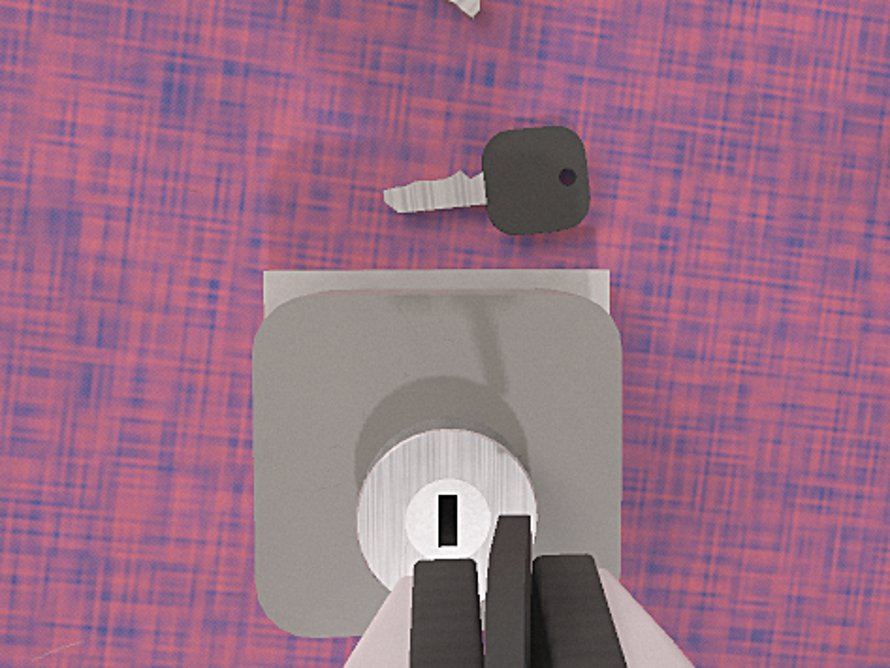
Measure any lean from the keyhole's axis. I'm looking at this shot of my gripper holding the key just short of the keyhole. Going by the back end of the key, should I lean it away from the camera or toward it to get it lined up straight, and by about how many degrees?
Away from the camera, 5.2°
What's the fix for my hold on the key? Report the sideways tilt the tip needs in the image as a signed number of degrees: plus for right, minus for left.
-8.3°
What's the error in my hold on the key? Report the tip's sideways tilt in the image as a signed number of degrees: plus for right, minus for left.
8.3°
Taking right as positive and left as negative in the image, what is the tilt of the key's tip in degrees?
8.3°
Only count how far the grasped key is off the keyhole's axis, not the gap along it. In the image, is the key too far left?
No
